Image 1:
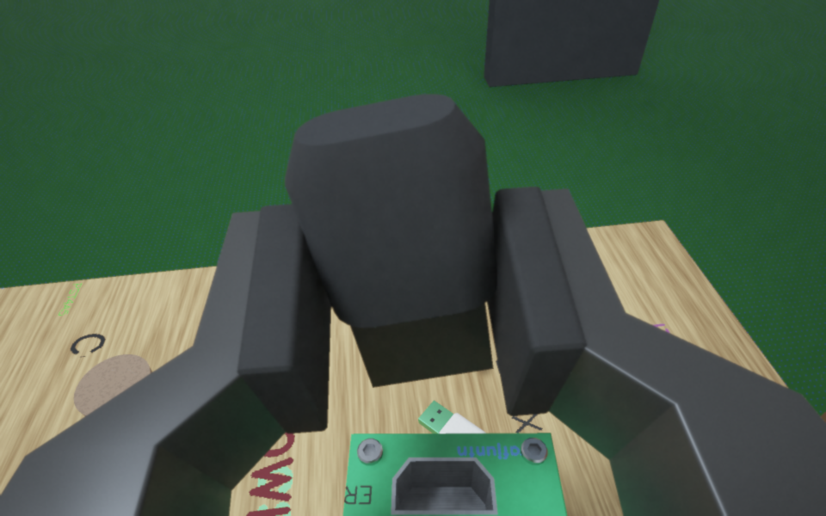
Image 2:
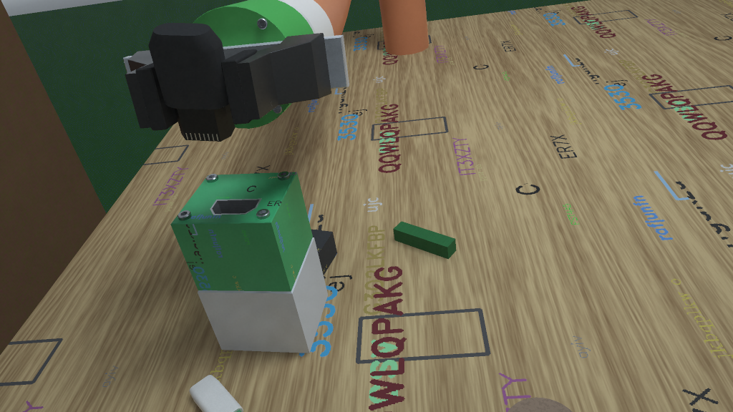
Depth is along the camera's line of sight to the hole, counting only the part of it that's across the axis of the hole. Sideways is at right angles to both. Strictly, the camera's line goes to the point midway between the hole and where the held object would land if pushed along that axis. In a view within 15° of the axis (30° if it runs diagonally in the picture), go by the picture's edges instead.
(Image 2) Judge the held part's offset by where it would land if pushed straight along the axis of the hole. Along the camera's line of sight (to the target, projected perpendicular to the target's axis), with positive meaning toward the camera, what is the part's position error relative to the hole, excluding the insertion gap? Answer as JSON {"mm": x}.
{"mm": 7.5}
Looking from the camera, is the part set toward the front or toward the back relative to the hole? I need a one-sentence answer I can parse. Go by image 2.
It is set toward the front.
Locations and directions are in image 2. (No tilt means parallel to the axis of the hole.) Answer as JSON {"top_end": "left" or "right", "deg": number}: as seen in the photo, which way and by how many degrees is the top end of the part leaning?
{"top_end": "right", "deg": 4}
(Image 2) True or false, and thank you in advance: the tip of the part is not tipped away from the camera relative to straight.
False
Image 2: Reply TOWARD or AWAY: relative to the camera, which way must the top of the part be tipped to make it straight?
AWAY
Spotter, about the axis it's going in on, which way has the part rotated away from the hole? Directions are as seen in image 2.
Counterclockwise
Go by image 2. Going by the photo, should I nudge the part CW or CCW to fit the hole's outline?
Nudge it 4° CW.
